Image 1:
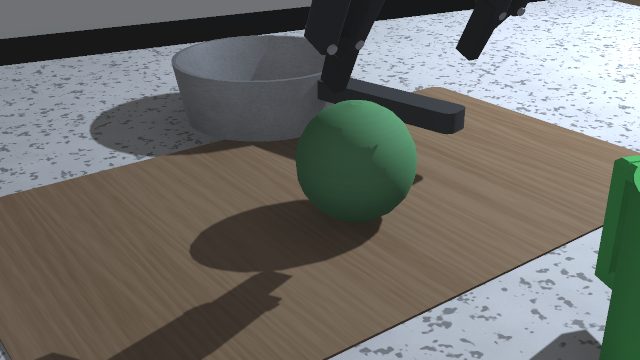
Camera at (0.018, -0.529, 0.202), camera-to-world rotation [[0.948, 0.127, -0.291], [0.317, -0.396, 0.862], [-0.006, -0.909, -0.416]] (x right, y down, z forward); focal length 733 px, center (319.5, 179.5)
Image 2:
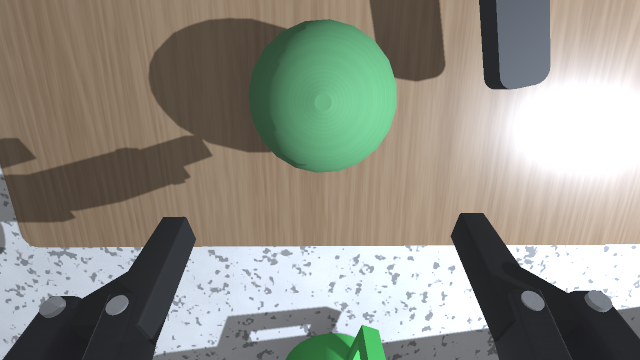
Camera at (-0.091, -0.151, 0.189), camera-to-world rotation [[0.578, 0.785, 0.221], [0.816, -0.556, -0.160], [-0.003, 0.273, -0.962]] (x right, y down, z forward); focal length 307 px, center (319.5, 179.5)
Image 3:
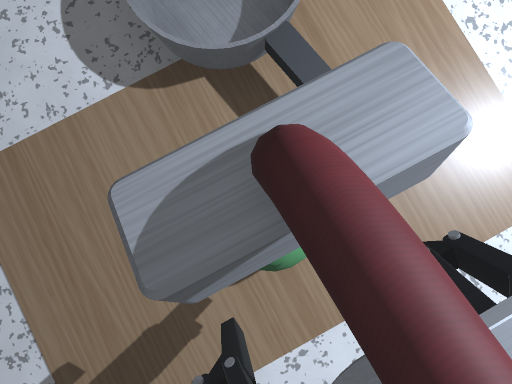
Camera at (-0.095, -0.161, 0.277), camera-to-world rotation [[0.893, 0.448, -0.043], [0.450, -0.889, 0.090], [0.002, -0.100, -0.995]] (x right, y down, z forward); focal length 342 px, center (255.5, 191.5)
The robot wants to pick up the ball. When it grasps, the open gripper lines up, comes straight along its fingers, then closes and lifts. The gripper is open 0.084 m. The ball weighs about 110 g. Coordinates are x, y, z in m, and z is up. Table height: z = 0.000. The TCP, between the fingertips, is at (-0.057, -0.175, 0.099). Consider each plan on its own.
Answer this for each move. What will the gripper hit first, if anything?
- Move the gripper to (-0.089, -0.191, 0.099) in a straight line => Nothing
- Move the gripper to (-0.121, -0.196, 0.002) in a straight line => The ball
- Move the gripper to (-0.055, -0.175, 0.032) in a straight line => Nothing
